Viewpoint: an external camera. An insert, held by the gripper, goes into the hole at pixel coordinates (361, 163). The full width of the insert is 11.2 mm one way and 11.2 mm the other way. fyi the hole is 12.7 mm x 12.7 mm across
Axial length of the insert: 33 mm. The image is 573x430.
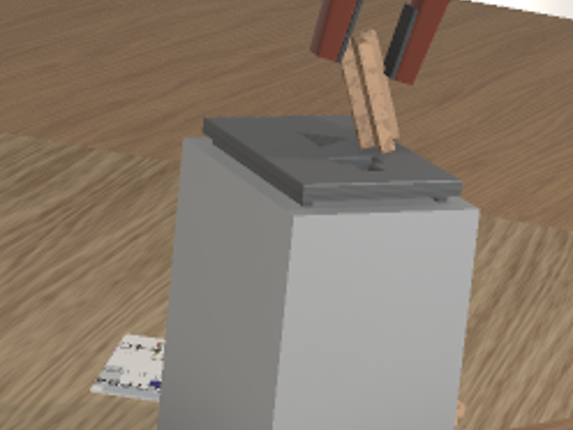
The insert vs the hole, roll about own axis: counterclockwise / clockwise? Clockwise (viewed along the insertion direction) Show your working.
Across its tip, its midline runs from [367, 152] to [400, 142]
Matched to the hole, that would run from [368, 153] to [398, 141]
So it's rolled about 10° clockwise
Answer: Clockwise
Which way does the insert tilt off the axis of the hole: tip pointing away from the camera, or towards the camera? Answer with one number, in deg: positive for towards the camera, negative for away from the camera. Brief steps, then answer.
If it were straight, the insert would be seen about 76° from end-on
It's seen about 67° from end-on
Its upper end leans 76 - 67 = 9° towards the camera, so its tip points away from the camera
Answer: -9
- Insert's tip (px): [383, 147]
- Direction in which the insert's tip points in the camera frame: [0.22, 0.92, 0.33]
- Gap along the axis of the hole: 1.6 mm
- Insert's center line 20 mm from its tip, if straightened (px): [391, 76]
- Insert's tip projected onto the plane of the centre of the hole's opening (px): [383, 153]
